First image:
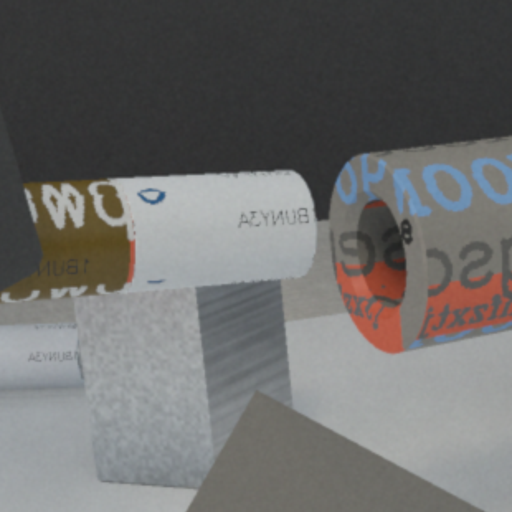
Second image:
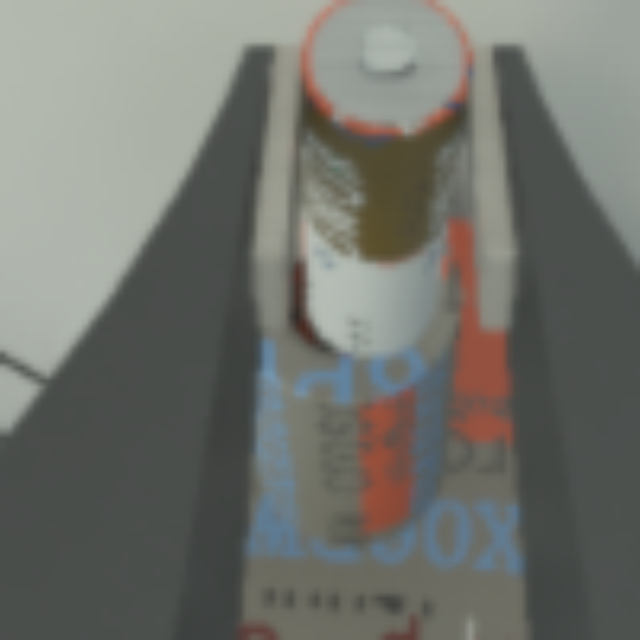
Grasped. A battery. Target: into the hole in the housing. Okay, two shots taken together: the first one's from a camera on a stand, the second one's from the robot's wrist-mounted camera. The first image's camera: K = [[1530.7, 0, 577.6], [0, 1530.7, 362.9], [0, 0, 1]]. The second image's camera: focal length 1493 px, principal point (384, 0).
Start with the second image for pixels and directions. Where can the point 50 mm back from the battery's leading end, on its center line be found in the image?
(387, 57)

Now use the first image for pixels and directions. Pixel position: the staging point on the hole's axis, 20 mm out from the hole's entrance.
(237, 277)

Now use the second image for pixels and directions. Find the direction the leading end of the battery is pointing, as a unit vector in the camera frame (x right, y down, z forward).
[-0.03, 0.56, 0.83]

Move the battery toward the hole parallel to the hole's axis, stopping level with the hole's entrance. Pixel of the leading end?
(371, 333)

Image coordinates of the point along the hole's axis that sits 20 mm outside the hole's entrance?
(342, 204)

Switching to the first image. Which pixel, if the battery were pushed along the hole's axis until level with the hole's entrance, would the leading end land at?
(359, 215)

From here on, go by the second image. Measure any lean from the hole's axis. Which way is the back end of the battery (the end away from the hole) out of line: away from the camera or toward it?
Toward it

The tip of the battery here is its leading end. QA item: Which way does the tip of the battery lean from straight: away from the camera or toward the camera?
The tip leans 3.9° away from the camera.

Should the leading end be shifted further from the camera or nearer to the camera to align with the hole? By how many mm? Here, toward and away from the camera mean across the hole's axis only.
Further, 5.5 mm

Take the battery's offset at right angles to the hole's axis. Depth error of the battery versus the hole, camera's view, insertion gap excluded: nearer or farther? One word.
nearer

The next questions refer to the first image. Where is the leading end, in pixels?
(296, 224)

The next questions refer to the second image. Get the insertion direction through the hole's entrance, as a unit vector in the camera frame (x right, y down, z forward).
[0.00, 0.61, 0.79]

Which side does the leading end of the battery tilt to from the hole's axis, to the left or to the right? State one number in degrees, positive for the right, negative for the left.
-1.7

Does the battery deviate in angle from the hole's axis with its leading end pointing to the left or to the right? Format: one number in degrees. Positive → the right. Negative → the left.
-1.7

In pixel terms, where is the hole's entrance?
(345, 290)

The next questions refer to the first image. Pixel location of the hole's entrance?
(374, 255)

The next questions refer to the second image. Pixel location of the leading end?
(371, 295)
